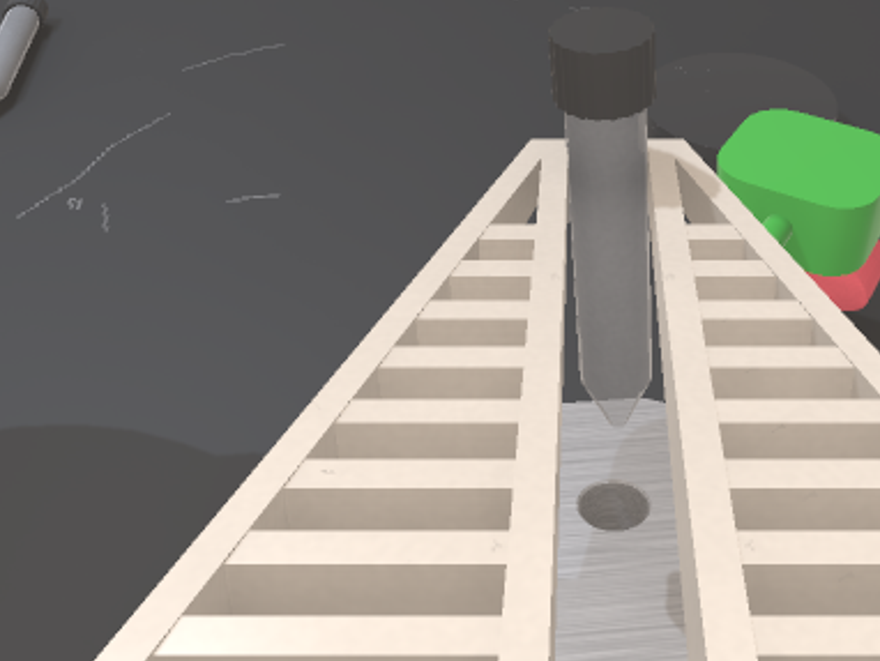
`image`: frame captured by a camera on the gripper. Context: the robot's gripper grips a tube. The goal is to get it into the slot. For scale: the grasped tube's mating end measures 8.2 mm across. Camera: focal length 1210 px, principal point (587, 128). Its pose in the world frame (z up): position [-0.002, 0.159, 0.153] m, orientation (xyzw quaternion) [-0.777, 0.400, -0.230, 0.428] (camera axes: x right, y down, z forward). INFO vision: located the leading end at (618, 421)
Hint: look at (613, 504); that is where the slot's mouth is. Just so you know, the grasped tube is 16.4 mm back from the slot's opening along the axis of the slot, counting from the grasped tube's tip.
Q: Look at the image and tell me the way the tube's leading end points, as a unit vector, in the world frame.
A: [0.02, -0.06, -1.00]
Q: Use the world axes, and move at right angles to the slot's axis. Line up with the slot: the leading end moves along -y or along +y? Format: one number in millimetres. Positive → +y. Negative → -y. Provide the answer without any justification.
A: 2.7
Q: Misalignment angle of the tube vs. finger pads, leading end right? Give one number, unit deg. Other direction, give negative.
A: 2
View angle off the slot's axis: 48°
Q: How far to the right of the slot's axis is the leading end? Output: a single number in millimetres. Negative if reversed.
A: 0.4
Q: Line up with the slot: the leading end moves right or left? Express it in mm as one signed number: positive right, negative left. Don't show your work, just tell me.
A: -0.4
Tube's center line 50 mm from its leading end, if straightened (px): (623, 14)
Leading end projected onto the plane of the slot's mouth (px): (616, 529)
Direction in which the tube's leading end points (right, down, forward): [0.04, 0.86, 0.51]
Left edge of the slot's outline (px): (579, 503)
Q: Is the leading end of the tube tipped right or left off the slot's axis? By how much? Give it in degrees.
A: Right, 2°
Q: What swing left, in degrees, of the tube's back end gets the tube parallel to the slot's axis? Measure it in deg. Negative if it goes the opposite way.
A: -2
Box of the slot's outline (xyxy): [579, 480, 648, 529]
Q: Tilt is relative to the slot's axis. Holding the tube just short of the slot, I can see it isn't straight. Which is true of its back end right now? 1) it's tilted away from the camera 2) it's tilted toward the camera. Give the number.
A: 2
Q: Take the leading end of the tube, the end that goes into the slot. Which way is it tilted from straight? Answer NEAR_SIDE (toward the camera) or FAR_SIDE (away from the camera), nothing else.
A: FAR_SIDE
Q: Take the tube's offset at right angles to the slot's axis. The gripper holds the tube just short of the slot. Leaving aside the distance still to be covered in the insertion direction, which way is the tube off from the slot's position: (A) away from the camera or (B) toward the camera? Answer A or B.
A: B
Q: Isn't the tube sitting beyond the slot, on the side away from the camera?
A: No
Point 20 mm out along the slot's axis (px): (615, 373)
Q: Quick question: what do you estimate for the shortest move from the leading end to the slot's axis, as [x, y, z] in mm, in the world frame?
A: [3.4, 2.7, -0.6]
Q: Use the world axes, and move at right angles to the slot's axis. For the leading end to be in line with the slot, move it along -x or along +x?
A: +x
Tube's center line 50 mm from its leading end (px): (602, 36)
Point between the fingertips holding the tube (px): (607, 157)
